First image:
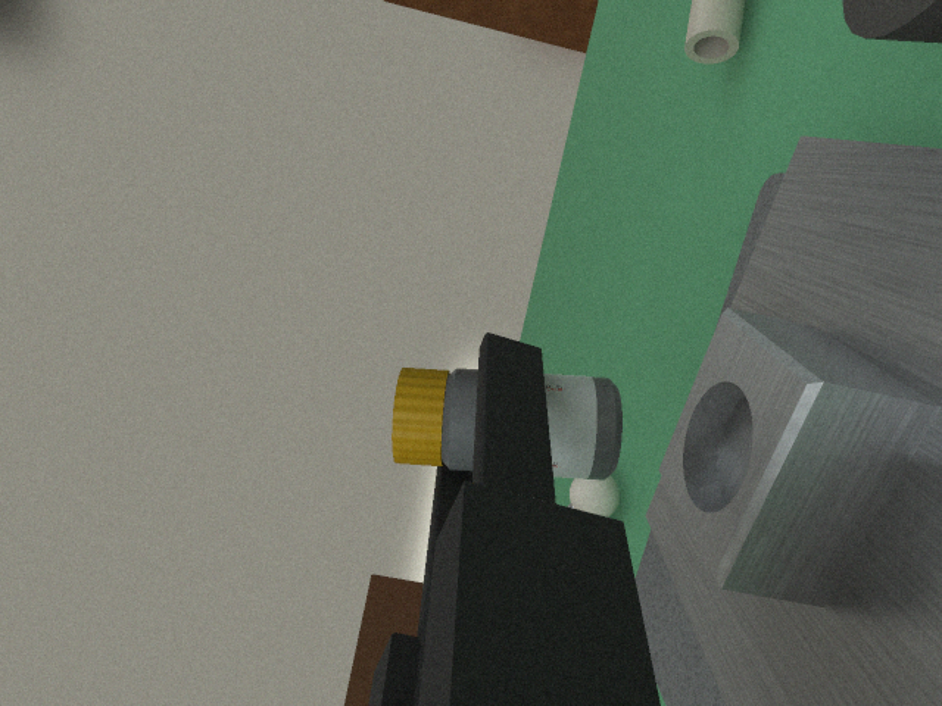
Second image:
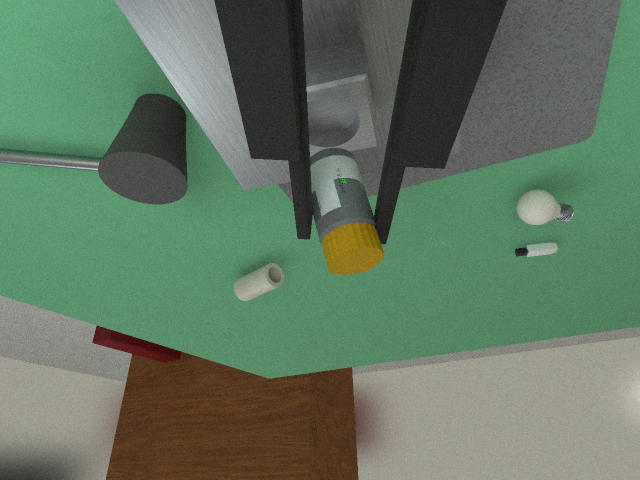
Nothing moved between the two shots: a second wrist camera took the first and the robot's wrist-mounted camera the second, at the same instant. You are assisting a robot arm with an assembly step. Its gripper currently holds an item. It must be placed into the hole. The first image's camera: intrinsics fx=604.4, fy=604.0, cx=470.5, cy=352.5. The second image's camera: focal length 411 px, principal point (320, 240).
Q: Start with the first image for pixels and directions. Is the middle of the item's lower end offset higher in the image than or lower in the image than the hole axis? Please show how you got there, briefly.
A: Leading end at (612, 429), hole at (714, 445)
Gap along the axis ≈ 28.4 mm
Pushed straight in, it lands at (716, 449)
Its miss has a component of 3.6 px down in the image
Scale that way ≈ 3.82 px/mm
Offset = 3.6 / 3.82 = 0.9 mm
Answer: lower
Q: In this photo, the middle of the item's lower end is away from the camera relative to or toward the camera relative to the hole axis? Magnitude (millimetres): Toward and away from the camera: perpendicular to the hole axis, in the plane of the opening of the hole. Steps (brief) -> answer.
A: The first image: leading end at (612, 429), hole at (714, 445)
The second image: leading end at (328, 163), hole at (327, 124)
Let g be the gap along the axis, d the offset away from the first image's camera, and s the offset downward in the first image
s ≈ 0.9 mm
In the first image it looks 24.5 mm out along the axis: 0.88 g + 0.47 d = 24.5
In the second image it looks -0.1 mm across the axis (right is positive): 0.61 d + 0.79 s = -0.1
Solving: g = 28.6 mm, d = -1.3 mm
Answer: toward, 1.3 mm
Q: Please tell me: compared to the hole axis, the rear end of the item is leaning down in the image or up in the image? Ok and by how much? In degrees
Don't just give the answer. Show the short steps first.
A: Leading end at (612, 429)
50 mm back along its center line: (419, 416)
If it were straight, that would be at (422, 390)
The difference has a component of 26.4 px down in the image
At about 3.93 px/mm, that's 26.4 / 3.93 = 6.7 mm
Its rear end leans asin(6.7 / 50) = 8° that way, so its leading end points up in the image
Answer: down, 8 degrees
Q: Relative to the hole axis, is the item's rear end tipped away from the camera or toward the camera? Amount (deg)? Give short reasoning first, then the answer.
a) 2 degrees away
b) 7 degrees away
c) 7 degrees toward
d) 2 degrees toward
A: If it were straight, the item would be seen about 71° from end-on
It's seen about 78° from end-on
Its rear end leans 78 - 71 = 7° away from the camera, so its leading end points toward the camera
Answer: b
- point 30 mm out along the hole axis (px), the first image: (605, 423)
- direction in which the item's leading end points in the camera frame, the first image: [1.00, 0.06, -0.03]
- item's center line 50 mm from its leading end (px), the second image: (353, 251)
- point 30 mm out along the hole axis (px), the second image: (328, 168)
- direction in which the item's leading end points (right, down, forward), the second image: [-0.20, -0.85, 0.48]
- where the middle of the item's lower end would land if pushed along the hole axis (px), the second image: (326, 122)
